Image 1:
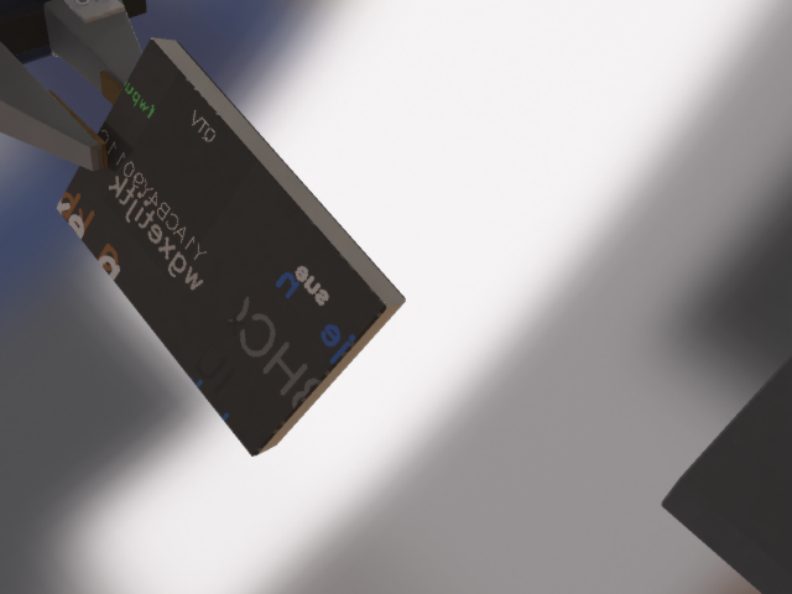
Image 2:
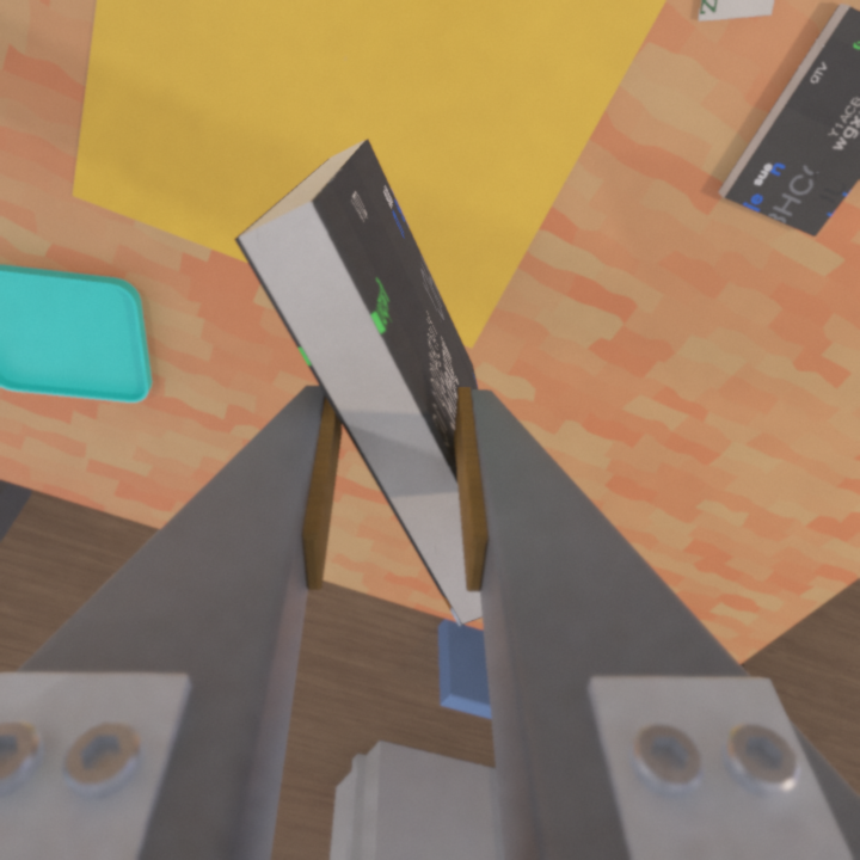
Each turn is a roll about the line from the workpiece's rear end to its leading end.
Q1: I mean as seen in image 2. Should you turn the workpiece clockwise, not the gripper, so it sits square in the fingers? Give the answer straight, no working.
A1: Yes
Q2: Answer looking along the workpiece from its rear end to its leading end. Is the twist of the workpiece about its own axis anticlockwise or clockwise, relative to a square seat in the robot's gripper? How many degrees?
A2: Anticlockwise, 27 degrees
